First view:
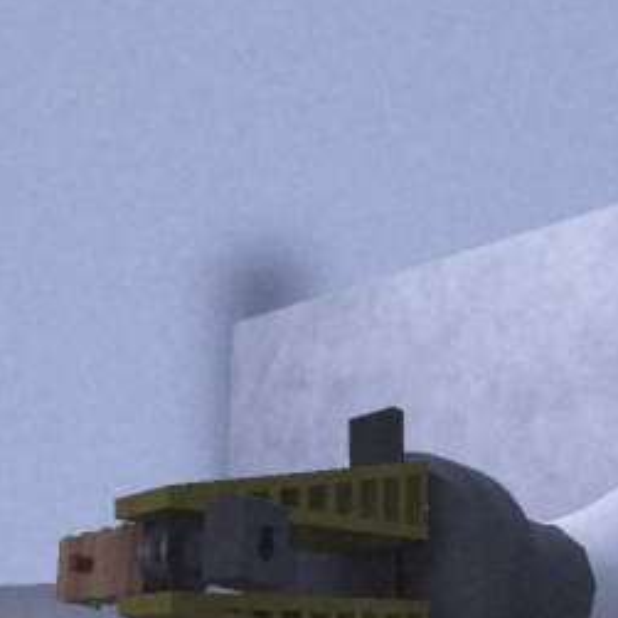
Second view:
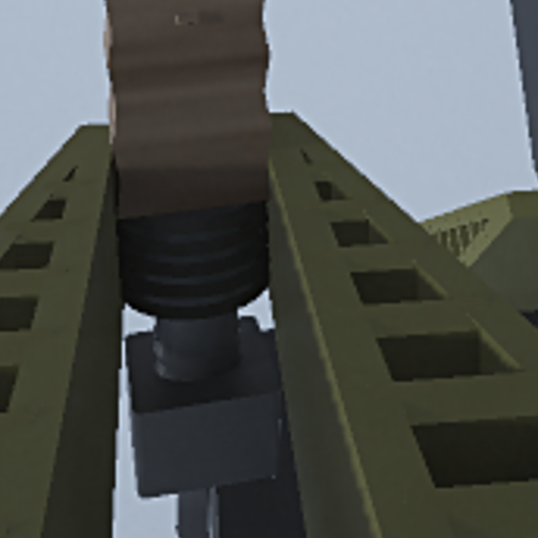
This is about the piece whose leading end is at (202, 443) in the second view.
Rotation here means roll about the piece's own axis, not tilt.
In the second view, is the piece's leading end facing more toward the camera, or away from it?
Away

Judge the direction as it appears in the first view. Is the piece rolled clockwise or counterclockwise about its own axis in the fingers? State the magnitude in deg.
6.8° clockwise

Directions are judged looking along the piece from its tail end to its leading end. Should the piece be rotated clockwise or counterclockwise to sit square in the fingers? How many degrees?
6.8° clockwise

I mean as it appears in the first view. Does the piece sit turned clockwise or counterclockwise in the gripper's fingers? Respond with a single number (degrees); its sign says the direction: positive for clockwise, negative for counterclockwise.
6.8

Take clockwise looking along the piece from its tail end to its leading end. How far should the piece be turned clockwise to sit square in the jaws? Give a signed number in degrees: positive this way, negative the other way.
6.8
